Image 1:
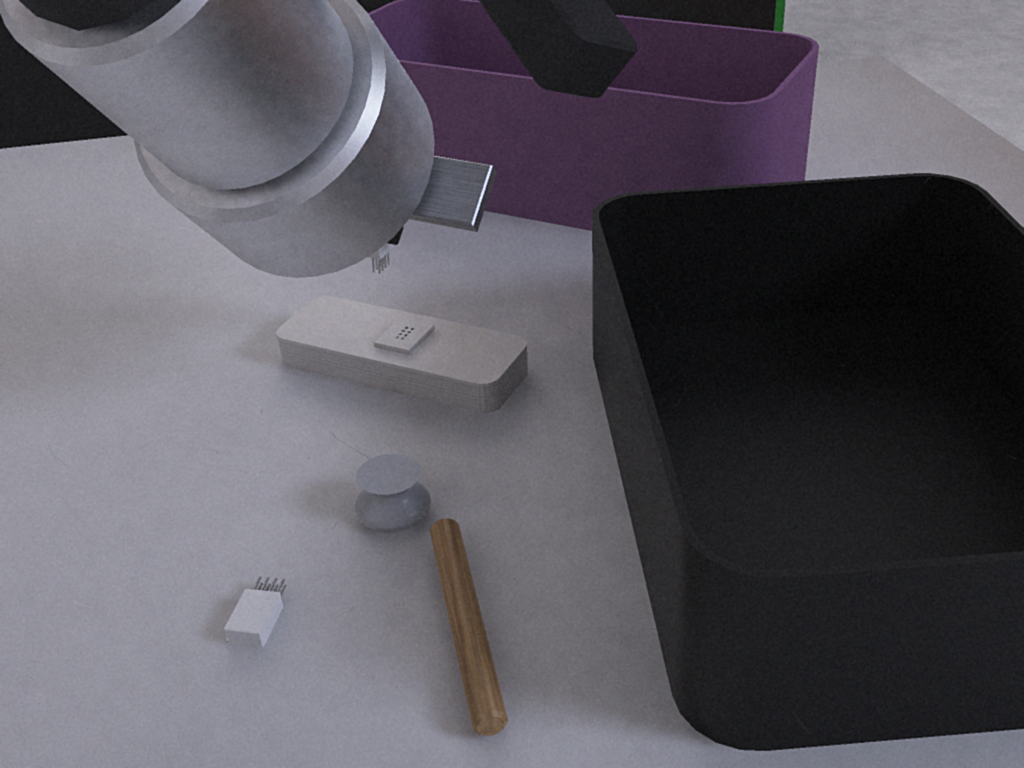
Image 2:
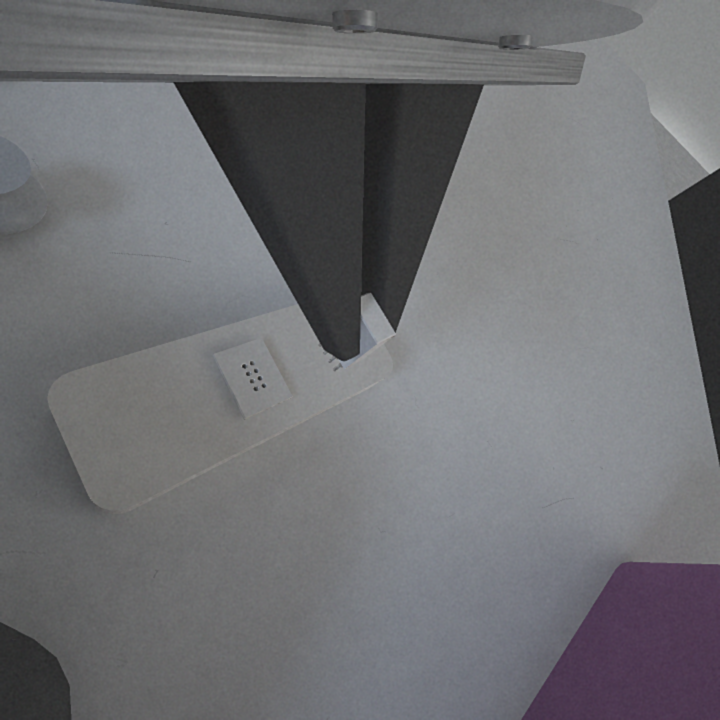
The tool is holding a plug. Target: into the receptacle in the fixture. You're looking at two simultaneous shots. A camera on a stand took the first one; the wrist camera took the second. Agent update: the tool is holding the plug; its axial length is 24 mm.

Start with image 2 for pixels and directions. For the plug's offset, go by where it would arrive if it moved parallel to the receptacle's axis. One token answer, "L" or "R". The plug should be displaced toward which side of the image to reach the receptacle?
L
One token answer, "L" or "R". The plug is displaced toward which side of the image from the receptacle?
R
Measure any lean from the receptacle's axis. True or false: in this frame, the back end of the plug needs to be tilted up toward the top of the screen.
True
